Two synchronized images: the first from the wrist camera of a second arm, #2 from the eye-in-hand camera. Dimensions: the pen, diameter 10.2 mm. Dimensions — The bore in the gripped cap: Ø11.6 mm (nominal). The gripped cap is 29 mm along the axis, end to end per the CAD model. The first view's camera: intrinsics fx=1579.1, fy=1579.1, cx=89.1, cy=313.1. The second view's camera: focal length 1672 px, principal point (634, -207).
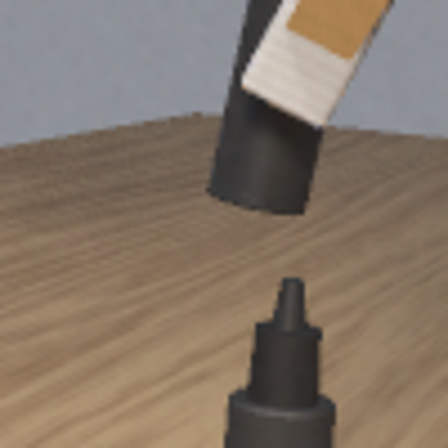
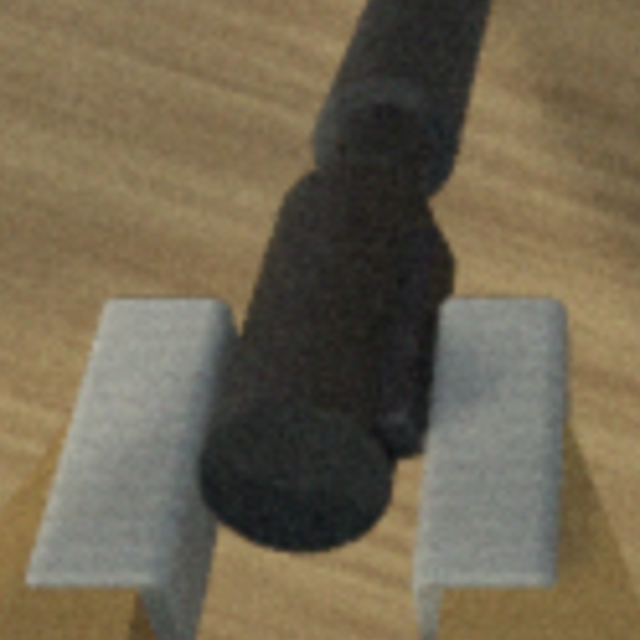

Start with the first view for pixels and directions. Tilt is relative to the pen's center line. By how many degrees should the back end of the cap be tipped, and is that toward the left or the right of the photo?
8°, toward the left.

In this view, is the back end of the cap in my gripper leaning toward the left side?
No

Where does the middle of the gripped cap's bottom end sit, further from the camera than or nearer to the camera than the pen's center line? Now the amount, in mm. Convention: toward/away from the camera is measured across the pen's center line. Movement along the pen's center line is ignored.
Further, 1 mm

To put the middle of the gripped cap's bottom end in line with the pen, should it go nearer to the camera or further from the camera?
Nearer
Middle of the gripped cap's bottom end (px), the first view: (255, 203)
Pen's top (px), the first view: (292, 279)
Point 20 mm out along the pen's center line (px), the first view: (305, 134)
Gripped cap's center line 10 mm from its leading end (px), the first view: (271, 132)
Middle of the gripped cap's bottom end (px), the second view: (357, 226)
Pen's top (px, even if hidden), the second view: (358, 230)
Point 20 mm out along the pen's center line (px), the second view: (319, 352)
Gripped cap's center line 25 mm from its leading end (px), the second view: (306, 437)
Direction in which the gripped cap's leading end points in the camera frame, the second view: [0.00, -0.38, 0.93]
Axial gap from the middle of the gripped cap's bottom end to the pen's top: 10 mm
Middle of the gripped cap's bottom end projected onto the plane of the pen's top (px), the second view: (374, 172)
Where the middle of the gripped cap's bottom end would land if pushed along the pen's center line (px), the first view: (249, 274)

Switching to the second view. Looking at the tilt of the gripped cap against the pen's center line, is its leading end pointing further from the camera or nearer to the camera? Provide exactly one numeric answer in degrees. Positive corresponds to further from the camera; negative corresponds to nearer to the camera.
-7

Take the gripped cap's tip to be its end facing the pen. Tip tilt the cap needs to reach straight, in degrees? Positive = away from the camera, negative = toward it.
+7°

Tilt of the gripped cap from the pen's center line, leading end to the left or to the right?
Left

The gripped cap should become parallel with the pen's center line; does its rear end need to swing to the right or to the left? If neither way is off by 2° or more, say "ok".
Left
